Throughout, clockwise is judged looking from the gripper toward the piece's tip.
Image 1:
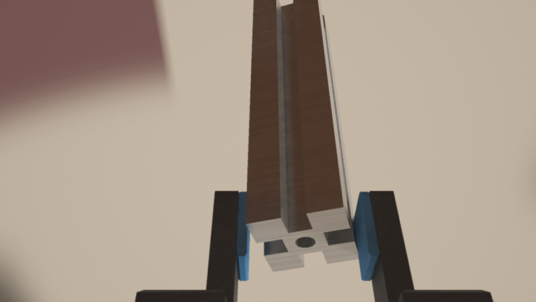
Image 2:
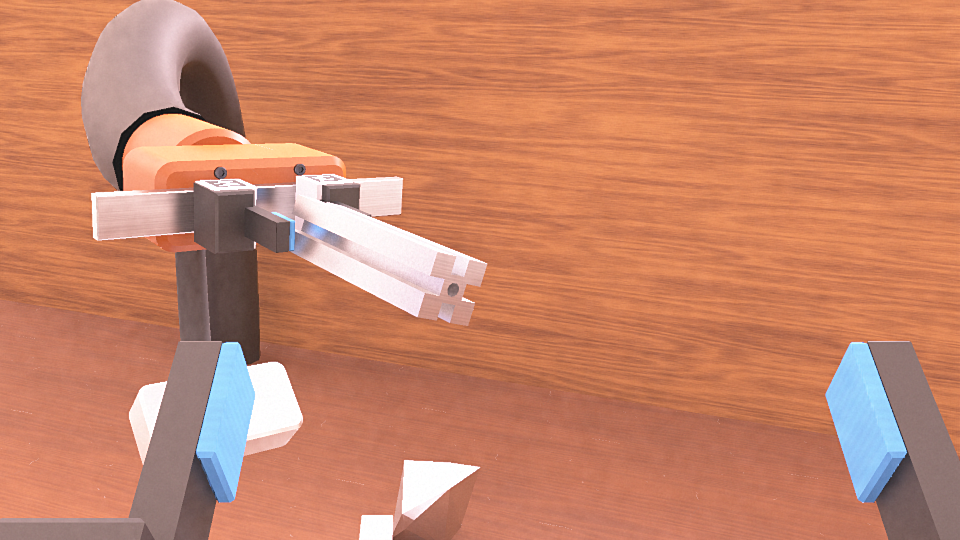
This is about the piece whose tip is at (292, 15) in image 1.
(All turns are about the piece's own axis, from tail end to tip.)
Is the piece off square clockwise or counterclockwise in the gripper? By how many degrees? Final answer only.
Counterclockwise, 17 deg
